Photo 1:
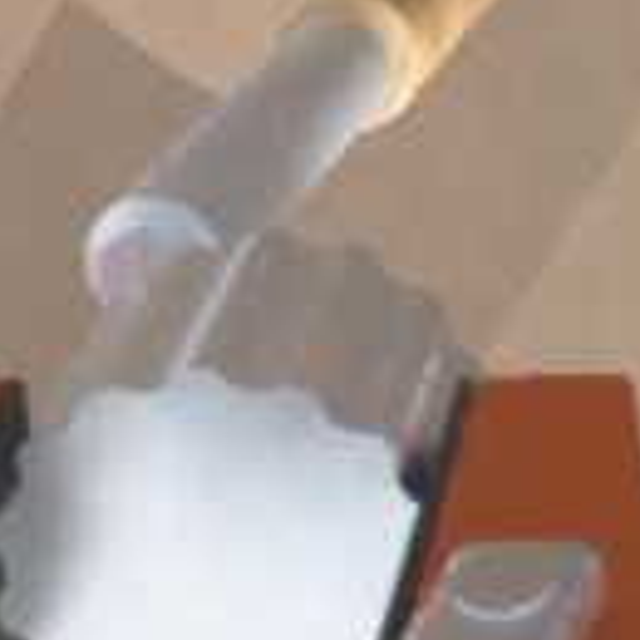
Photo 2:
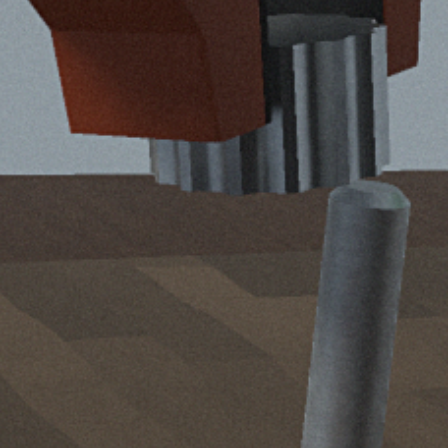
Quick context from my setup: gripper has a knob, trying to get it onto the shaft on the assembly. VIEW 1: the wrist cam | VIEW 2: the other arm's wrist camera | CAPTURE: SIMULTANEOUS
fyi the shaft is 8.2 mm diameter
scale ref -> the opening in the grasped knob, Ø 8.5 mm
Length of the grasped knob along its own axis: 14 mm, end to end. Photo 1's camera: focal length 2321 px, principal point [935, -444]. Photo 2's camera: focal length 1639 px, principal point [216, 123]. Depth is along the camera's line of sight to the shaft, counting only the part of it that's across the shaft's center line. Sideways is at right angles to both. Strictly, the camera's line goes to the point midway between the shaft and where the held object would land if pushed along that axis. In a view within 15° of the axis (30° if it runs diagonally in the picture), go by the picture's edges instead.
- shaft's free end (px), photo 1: [144, 274]
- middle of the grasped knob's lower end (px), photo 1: [284, 412]
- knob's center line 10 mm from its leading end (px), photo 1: [236, 526]
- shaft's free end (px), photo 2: [371, 186]
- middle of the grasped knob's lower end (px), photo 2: [270, 166]
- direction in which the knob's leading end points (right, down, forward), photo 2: [0.05, 0.98, 0.19]
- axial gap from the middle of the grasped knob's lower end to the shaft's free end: 1.8 mm
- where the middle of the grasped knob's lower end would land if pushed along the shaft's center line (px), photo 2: [268, 185]
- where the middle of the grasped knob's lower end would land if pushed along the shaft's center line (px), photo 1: [295, 396]
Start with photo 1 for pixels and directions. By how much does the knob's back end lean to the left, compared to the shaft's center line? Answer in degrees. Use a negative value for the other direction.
-8
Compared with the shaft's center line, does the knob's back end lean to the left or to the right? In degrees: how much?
8° right
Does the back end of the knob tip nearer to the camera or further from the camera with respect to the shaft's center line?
further
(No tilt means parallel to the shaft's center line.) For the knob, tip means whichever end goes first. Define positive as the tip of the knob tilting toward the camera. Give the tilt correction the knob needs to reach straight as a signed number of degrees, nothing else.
-2
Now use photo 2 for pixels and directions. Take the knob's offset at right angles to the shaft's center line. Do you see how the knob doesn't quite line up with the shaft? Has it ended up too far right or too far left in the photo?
It's ended up too far left.
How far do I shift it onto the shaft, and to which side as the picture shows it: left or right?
10.2 mm to the right
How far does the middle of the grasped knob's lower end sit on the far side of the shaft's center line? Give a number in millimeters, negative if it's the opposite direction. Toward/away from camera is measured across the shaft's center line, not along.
-4.7
